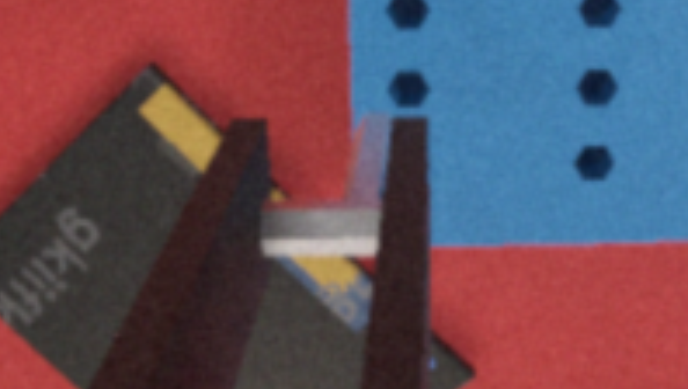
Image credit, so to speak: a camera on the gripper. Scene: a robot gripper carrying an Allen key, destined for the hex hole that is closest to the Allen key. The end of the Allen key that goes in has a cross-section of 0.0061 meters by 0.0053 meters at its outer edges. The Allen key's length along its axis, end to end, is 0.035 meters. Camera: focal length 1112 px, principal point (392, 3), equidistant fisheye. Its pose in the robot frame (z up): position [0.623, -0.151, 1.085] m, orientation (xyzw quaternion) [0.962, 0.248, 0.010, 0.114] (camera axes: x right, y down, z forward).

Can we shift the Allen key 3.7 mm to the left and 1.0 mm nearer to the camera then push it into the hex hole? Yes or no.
No. That move goes the wrong way. Move the Allen key 3.7 mm to the right and 1.0 mm nearer to the camera. Then guide it straight in.

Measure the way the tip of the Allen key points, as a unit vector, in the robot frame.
[0.00, 0.00, -1.00]

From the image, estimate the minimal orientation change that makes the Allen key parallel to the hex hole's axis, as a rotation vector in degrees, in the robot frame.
[0, 0, 0]

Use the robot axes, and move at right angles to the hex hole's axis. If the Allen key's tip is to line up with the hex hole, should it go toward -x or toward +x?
+x

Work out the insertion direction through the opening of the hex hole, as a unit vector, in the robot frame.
[0.00, 0.00, -1.00]
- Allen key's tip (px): (377, 131)
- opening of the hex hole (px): (408, 89)
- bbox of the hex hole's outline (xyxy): [387, 71, 429, 108]
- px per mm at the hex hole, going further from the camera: 6.3
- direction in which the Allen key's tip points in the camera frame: [0.03, -0.22, 0.97]
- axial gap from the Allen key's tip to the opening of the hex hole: 17.2 mm
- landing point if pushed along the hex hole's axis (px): (383, 92)
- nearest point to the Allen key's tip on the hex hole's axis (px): (405, 127)
